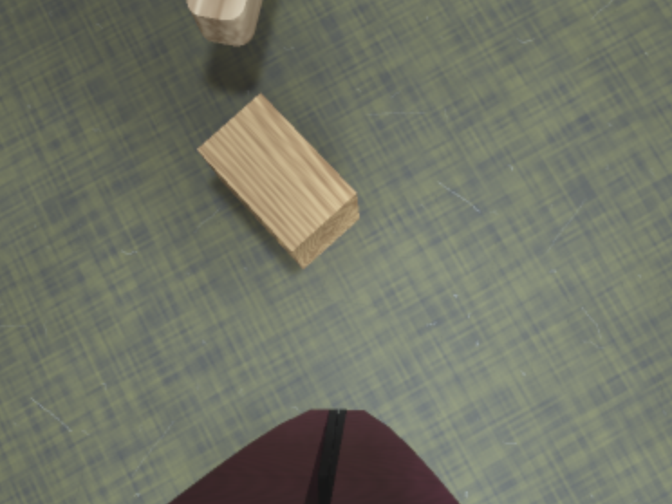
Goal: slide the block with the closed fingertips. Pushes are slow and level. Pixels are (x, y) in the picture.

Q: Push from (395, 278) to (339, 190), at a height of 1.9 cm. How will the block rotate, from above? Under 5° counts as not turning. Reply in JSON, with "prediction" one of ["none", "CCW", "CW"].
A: {"prediction": "CCW"}
